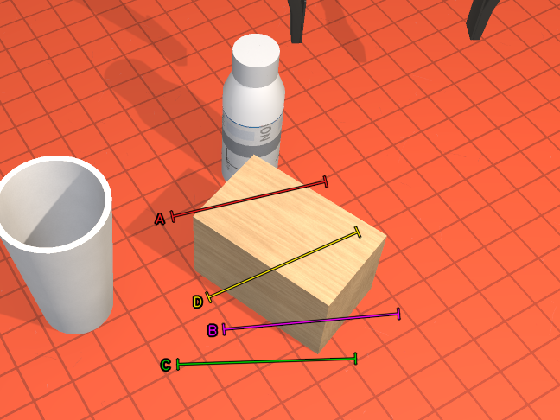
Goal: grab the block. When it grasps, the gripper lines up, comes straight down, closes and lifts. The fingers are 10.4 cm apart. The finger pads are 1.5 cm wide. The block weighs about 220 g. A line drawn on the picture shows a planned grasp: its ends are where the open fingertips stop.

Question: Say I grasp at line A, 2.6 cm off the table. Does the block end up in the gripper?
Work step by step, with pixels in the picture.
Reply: Open fingertips: (172, 216) and (325, 181)
Way in: clear.
The fingers overlap it by 3.5 cm from their tips.
They meet a corner or a slope.
That's too steep for friction to hold.
Answer: No
